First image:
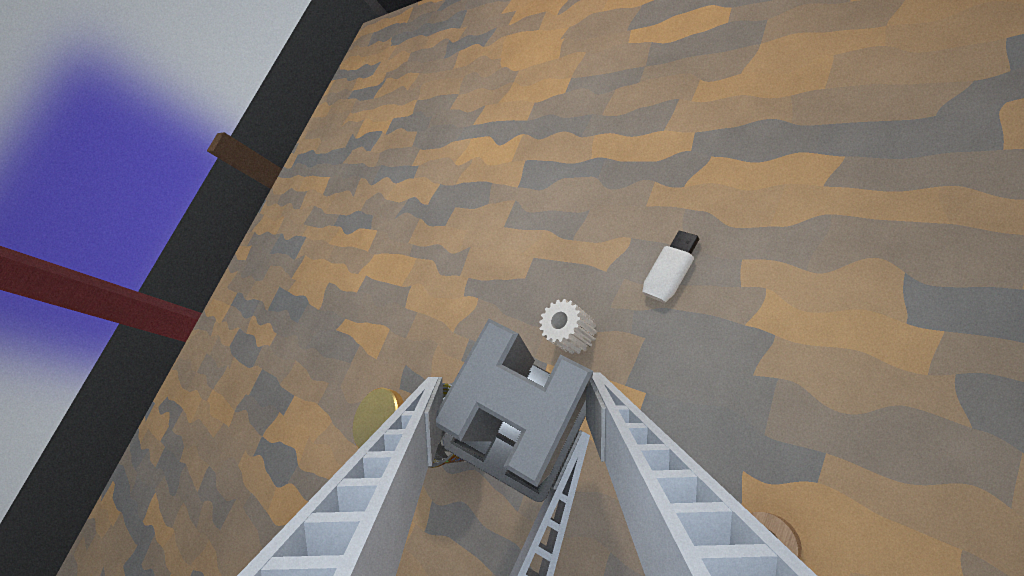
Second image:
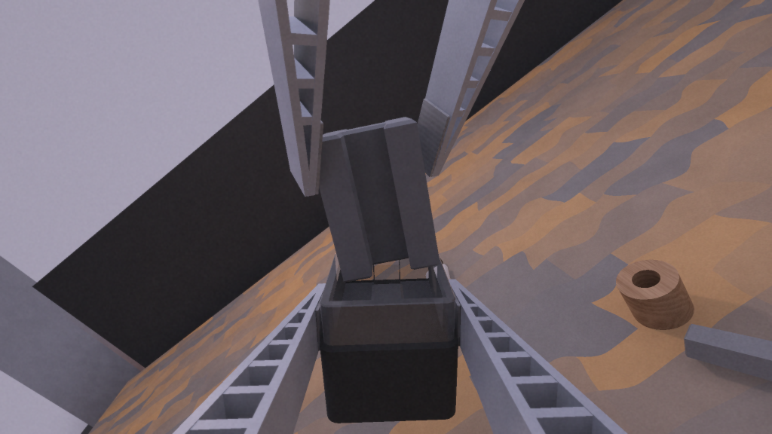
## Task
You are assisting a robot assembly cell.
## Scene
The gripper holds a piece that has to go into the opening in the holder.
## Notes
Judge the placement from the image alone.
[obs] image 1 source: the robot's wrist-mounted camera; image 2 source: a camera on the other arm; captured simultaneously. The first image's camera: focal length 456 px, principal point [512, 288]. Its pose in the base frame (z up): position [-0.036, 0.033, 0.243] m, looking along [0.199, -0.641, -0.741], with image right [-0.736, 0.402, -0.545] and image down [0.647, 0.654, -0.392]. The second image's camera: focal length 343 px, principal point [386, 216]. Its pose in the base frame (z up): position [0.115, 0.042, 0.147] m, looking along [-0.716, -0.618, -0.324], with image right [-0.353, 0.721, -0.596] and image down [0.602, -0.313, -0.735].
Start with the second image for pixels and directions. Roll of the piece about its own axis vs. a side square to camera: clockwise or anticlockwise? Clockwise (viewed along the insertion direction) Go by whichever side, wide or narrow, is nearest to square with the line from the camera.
clockwise
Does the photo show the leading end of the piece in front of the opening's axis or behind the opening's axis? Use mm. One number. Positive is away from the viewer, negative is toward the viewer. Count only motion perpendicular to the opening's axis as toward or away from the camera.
6.6
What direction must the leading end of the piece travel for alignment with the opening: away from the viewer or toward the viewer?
toward
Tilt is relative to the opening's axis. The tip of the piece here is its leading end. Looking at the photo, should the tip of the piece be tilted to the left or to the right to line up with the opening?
To the left.
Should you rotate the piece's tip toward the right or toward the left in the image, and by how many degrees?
Toward the left, 9°
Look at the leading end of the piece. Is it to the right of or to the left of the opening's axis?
right
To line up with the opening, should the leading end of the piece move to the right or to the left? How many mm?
1.8 mm left
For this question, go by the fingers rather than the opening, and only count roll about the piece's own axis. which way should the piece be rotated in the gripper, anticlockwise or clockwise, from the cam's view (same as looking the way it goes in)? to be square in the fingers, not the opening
anticlockwise
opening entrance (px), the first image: [518, 421]
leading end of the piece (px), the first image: [530, 408]
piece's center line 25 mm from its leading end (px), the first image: [522, 403]
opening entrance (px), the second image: [386, 272]
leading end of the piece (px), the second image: [390, 255]
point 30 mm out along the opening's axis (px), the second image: [384, 197]
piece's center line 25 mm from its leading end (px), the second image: [378, 196]
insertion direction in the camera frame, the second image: [0.03, 0.95, 0.30]
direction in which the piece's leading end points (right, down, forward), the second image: [0.19, 0.94, 0.30]
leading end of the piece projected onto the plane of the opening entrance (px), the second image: [391, 264]
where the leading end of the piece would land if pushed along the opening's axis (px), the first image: [530, 408]
